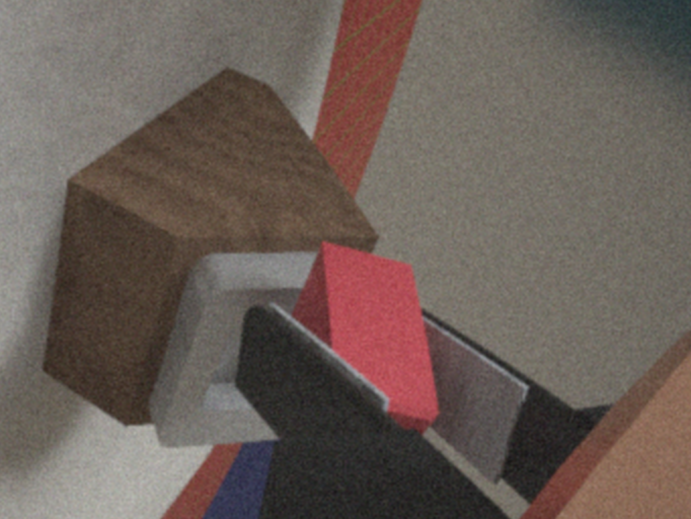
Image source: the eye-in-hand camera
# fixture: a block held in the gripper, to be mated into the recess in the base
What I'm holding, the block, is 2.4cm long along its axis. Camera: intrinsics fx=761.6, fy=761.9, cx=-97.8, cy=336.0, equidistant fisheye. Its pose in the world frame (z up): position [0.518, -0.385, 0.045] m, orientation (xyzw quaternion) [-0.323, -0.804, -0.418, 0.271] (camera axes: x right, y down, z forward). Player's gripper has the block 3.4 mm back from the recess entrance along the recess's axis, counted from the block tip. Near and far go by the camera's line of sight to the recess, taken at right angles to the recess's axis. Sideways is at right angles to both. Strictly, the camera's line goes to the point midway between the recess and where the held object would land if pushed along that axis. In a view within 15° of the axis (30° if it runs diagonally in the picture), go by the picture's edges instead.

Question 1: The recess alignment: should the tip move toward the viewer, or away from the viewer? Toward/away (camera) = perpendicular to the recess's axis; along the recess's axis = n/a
Away
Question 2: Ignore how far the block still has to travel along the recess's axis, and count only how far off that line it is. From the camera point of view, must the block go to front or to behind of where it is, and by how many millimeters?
To behind, 11 mm
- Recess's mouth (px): (260, 369)
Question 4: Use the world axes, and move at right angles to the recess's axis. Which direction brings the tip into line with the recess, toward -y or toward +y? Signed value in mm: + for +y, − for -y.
15
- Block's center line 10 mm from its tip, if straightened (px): (376, 356)
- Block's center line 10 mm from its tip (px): (350, 354)
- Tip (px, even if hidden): (345, 297)
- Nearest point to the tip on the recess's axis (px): (267, 387)
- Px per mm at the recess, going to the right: 6.8
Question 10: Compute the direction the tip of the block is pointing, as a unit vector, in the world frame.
[-0.84, 0.31, -0.44]
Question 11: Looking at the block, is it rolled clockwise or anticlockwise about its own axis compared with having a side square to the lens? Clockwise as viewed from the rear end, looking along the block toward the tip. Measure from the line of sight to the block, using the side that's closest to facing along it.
Clockwise
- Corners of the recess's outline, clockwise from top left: (232, 326), (323, 322), (282, 405), (199, 411)
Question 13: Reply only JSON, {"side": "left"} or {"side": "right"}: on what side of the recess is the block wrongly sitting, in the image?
{"side": "right"}
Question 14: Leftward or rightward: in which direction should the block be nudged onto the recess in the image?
Leftward
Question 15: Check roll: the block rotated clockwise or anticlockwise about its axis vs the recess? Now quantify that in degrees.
0.0 deg
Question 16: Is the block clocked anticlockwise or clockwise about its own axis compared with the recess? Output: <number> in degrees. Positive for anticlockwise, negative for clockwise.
0.0
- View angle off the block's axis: 42.6 deg
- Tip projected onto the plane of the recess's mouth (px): (334, 278)
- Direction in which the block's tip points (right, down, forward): [0.33, -0.71, 0.63]
